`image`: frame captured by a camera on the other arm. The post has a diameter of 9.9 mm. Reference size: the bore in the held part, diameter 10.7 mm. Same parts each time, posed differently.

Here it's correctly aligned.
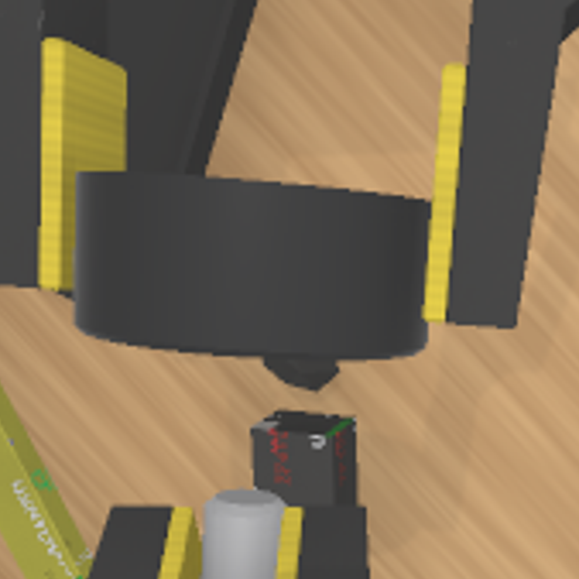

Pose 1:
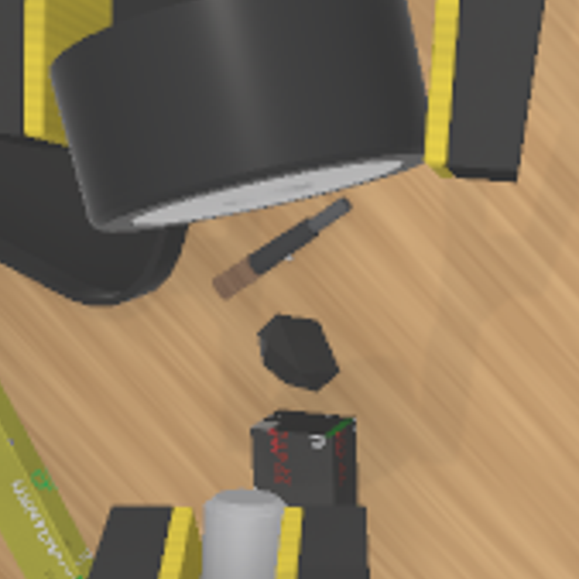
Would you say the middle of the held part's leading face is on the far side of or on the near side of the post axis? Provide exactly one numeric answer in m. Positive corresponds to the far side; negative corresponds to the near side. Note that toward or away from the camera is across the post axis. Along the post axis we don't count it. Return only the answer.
0.0014
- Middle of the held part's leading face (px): (269, 194)
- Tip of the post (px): (246, 496)
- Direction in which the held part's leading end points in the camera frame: [0.22, 0.96, 0.16]
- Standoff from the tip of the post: 0.0355 m

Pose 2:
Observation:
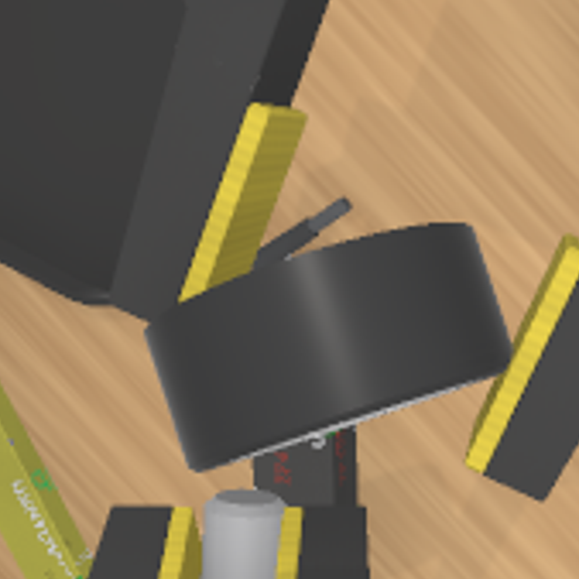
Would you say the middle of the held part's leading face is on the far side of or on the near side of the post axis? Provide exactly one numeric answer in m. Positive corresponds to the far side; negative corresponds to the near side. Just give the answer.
-0.0014
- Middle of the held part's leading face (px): (356, 421)
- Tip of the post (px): (246, 496)
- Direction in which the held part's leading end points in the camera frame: [0.31, 0.95, 0.00]
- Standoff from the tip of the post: 0.0102 m

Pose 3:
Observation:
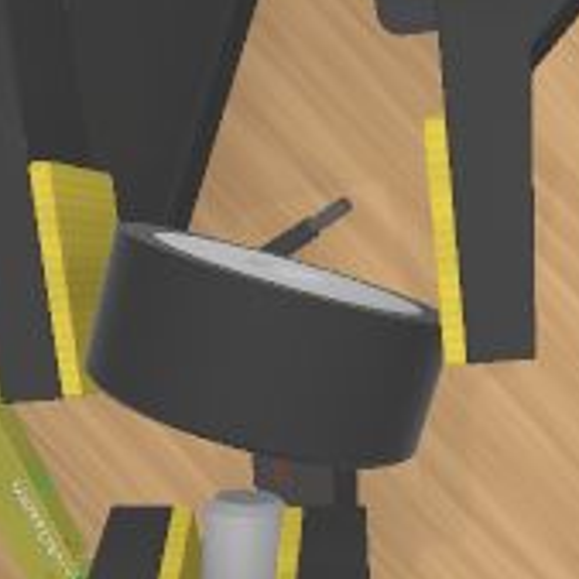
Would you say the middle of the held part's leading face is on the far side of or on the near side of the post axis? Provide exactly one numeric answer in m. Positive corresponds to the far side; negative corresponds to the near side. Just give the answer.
0.0020
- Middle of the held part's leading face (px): (254, 408)
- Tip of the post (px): (246, 496)
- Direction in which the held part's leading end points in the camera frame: [-0.29, 0.94, 0.20]
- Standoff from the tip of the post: 0.0104 m

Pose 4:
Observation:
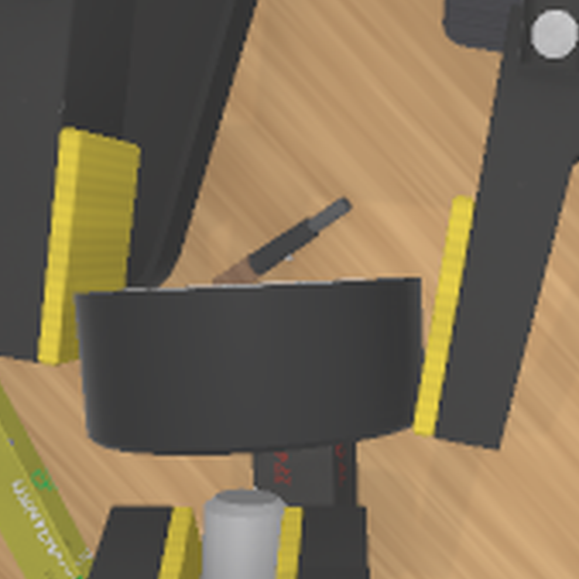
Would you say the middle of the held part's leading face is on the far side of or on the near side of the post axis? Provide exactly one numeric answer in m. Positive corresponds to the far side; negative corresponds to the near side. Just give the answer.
0.0025
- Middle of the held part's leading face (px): (261, 425)
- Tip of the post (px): (246, 496)
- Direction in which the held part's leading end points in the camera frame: [0.04, 0.99, 0.15]
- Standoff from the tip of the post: 0.0083 m

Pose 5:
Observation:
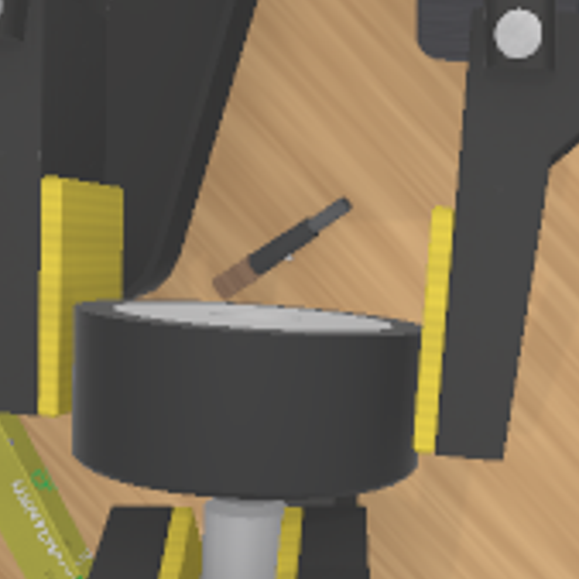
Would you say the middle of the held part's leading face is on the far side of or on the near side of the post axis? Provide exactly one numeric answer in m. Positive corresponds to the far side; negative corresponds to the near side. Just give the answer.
0.0001
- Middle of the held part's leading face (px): (249, 457)
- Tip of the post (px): (246, 496)
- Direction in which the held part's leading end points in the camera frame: [-0.08, 0.98, 0.17]
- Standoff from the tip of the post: 0.0048 m

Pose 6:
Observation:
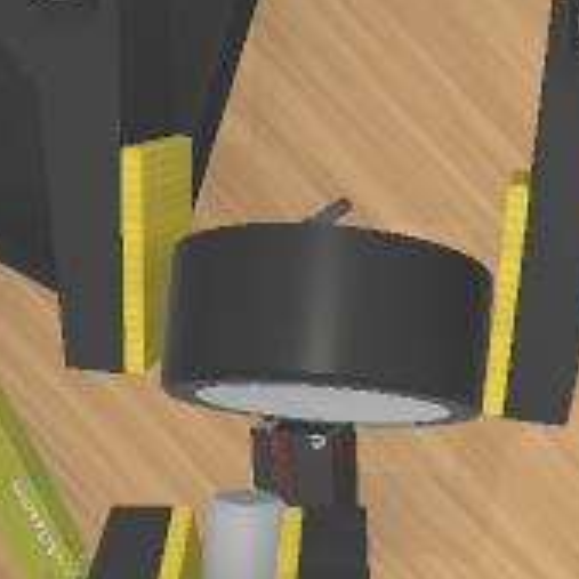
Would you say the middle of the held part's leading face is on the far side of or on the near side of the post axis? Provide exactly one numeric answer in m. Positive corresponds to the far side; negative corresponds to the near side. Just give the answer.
0.0054
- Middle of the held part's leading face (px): (324, 406)
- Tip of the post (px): (246, 496)
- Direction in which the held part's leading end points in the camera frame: [-0.06, 0.99, -0.12]
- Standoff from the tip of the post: 0.0106 m

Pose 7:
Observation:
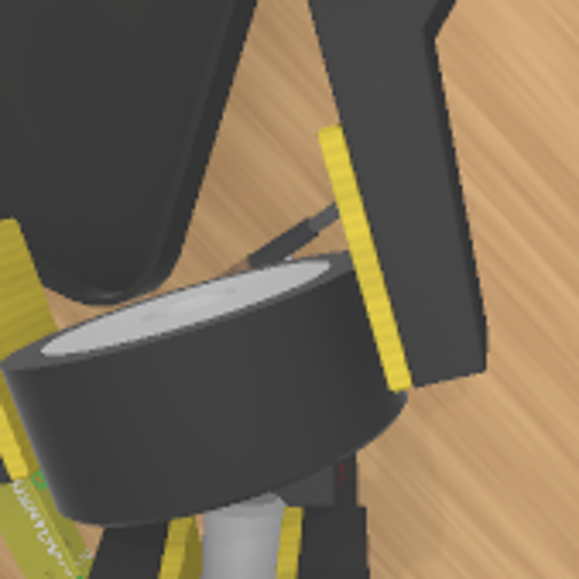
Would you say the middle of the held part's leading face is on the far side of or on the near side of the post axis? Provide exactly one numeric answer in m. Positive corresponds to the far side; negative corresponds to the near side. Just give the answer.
-0.0059
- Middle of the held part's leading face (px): (237, 448)
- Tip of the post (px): (246, 496)
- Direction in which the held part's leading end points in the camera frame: [0.26, 0.92, 0.28]
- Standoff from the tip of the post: 0.0071 m
